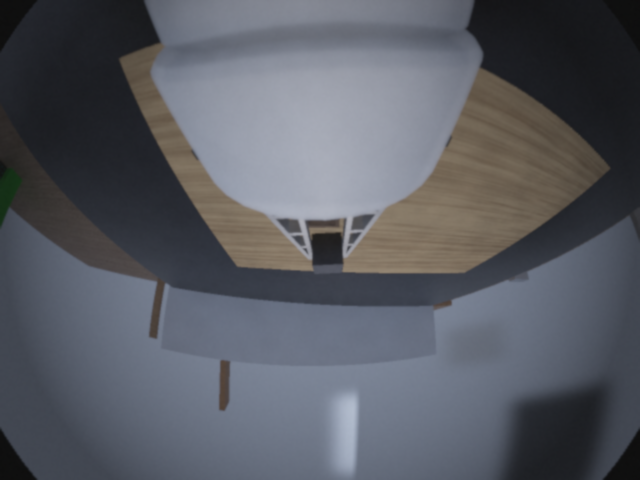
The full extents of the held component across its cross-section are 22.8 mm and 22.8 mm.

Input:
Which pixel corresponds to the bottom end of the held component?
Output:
(326, 238)
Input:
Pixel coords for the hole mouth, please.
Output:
(319, 218)
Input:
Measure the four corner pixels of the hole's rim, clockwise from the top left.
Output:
(302, 210), (335, 210), (335, 225), (306, 226)
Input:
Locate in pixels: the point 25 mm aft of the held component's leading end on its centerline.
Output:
(328, 268)
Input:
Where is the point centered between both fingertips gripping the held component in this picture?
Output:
(327, 255)
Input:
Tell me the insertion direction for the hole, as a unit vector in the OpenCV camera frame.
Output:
[0.02, -0.90, 0.43]
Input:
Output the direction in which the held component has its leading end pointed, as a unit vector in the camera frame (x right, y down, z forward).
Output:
[-0.03, -0.91, 0.41]
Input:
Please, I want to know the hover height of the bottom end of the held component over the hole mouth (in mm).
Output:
12 mm
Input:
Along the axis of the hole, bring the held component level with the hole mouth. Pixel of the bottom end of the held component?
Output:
(326, 225)
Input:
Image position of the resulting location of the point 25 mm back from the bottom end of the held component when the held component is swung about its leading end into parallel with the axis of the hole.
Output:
(326, 268)
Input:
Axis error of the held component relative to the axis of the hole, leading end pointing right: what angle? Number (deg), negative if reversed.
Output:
-3
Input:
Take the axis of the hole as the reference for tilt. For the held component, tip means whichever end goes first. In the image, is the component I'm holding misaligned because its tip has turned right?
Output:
No
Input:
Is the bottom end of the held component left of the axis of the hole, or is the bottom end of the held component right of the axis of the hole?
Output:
right
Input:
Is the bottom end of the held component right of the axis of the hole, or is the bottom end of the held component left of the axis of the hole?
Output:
right
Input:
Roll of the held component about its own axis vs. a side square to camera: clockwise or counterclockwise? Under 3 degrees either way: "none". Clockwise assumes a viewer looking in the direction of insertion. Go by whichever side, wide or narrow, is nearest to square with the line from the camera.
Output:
none
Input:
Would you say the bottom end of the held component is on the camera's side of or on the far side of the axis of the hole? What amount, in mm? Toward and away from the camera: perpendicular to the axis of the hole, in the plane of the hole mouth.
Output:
far side, 11 mm
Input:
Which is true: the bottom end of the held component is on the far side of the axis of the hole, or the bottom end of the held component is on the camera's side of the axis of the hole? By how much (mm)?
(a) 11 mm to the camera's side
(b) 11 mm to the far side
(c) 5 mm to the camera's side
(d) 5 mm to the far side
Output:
b
